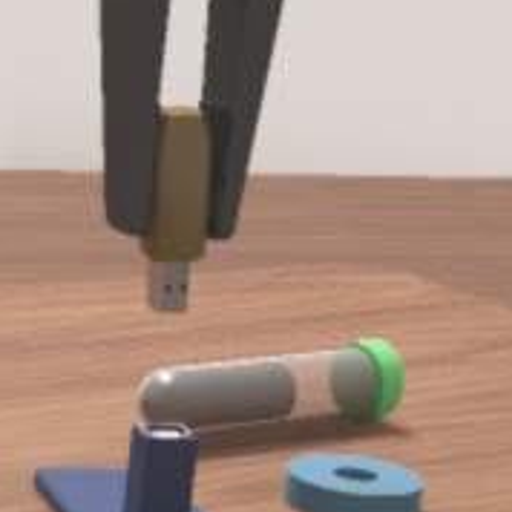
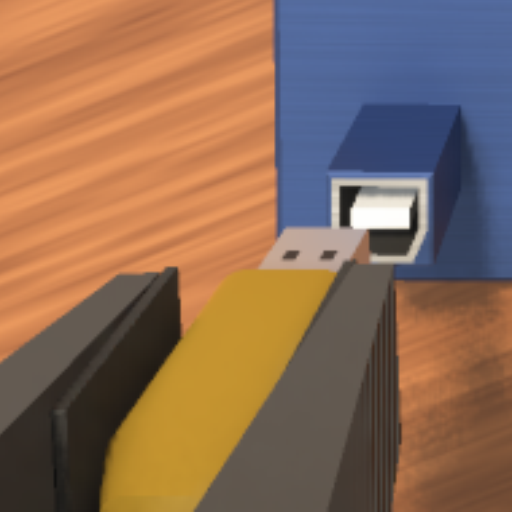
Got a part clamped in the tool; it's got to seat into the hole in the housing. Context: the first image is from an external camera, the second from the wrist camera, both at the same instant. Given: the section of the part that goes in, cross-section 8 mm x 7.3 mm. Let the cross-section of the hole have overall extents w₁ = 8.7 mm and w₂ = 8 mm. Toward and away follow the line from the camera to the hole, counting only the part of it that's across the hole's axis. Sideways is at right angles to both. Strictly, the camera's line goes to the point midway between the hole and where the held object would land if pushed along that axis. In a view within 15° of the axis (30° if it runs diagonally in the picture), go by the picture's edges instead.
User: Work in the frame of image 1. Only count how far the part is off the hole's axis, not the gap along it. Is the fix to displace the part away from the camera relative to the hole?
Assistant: No

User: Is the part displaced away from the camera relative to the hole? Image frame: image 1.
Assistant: Yes

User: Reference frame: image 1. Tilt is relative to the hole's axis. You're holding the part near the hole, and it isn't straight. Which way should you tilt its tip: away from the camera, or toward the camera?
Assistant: toward

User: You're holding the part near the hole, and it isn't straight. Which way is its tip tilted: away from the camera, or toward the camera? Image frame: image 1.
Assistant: away

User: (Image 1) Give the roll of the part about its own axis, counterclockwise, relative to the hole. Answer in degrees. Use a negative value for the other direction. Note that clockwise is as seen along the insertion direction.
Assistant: 3

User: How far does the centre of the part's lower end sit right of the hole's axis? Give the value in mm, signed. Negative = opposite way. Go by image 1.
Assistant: -2.3

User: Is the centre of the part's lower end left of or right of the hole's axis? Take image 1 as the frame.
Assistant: Left
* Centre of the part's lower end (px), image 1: [168, 308]
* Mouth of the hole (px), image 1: [165, 430]
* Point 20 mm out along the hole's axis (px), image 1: [176, 339]
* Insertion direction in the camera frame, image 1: [-0.11, 0.93, 0.36]
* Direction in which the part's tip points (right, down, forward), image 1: [-0.05, 0.90, 0.43]
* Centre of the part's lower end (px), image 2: [330, 261]
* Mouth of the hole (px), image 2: [379, 220]
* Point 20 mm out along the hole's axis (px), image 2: [342, 304]
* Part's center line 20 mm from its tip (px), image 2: [262, 375]
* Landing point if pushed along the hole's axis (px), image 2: [378, 162]
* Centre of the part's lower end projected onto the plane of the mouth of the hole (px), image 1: [156, 421]

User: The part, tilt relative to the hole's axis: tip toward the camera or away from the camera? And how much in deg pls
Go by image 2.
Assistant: 5° toward

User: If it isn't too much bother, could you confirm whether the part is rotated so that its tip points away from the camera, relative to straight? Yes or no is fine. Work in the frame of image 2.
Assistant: No

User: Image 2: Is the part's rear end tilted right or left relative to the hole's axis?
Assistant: Left

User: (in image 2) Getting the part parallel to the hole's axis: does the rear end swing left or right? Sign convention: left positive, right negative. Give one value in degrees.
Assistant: -3
